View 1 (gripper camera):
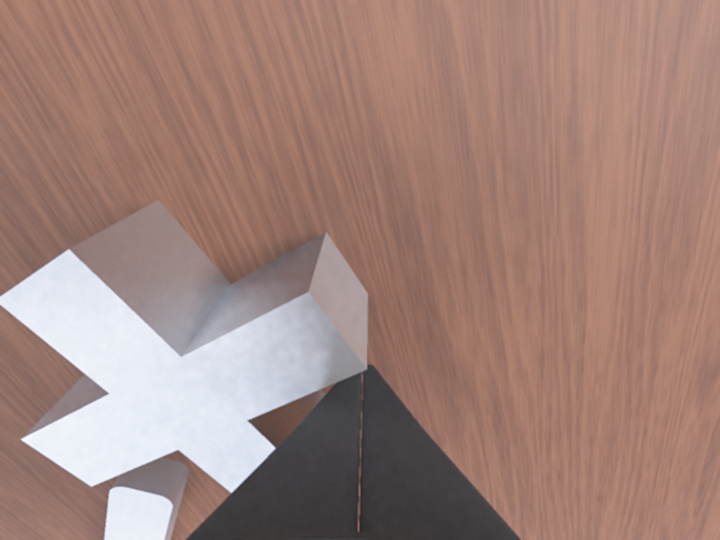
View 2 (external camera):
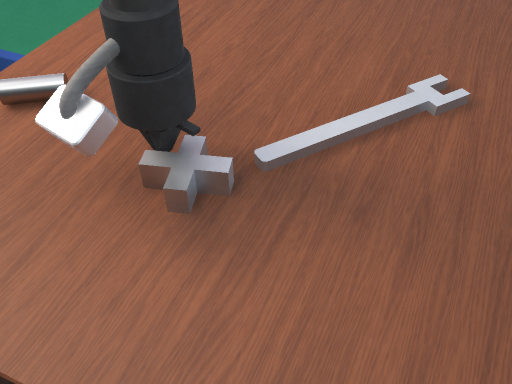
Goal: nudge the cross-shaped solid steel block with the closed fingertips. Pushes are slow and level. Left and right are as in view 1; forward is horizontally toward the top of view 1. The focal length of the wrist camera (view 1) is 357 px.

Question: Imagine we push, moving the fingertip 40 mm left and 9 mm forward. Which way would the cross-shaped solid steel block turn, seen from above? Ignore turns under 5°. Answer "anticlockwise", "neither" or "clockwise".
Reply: neither

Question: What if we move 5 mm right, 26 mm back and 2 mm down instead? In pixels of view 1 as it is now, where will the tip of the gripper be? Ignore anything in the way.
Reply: (377, 436)

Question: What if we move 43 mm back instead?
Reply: (361, 474)

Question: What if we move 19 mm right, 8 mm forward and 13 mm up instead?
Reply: (440, 402)

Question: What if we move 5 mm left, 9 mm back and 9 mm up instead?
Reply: (342, 429)

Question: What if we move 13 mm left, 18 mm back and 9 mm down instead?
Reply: (323, 402)
